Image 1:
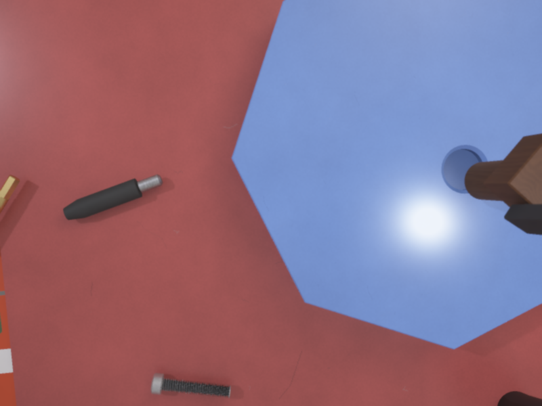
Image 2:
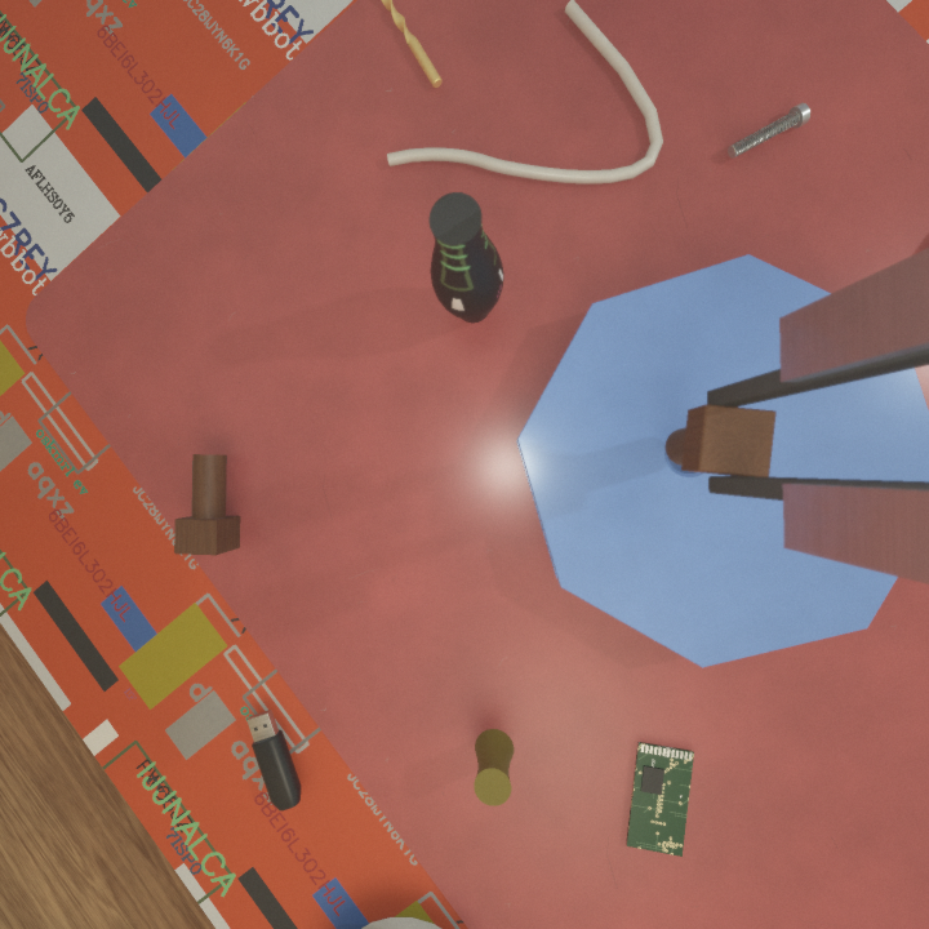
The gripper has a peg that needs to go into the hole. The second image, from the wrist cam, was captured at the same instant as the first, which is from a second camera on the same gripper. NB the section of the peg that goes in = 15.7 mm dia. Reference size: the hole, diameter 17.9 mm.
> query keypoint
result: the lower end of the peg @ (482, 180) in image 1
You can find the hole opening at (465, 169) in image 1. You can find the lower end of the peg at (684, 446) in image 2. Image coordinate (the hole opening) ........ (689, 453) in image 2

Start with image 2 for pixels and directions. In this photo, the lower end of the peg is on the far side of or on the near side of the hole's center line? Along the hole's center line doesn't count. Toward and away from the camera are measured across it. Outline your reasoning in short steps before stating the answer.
Image 2: tip at (684, 446), hole at (689, 453)
Image 1: tip at (482, 180), hole at (465, 169)
Let g be the gap along the axis, d the offset away from image 2's camera, and s the offset downward in image 2
s ≈ -2.9 mm
In image 2 it looks -1.7 mm out along the axis: 0.33 g + 0.95 d + 0.02 s = -1.7
In image 1 it looks 6.6 mm out along the axis: 0.41 g - 0.77 d + 0.5 s = 6.6
Solving: g = 9.9 mm, d = -5.2 mm
Answer: near side
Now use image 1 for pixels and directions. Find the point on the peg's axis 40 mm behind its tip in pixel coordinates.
(538, 180)
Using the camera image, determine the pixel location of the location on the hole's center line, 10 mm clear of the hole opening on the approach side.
(475, 168)
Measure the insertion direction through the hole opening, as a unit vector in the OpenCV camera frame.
[-0.06, -0.04, 1.00]
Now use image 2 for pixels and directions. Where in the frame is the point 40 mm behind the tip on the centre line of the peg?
(725, 442)
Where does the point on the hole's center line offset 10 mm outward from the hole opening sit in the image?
(698, 452)
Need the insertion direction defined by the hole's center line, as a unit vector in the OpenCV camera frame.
[0.11, 0.01, 0.99]
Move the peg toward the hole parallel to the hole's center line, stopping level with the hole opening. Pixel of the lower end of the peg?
(676, 447)
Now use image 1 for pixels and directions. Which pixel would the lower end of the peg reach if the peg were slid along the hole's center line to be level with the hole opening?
(472, 181)
